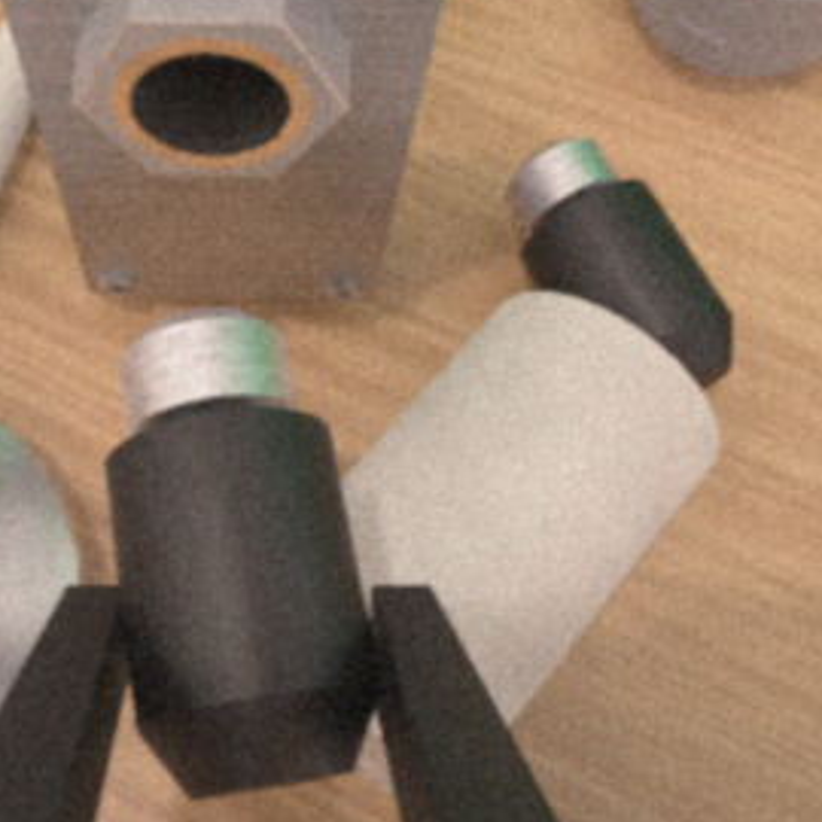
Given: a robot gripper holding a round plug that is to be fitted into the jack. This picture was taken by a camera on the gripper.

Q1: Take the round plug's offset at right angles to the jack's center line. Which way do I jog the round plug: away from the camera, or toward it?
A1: toward

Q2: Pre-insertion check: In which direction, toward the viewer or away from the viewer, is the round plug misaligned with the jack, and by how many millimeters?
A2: Away from the viewer, 5.3 mm

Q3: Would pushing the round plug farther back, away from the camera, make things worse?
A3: Yes

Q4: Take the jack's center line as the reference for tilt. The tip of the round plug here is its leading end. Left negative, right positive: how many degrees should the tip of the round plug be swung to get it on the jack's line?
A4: 10.7°
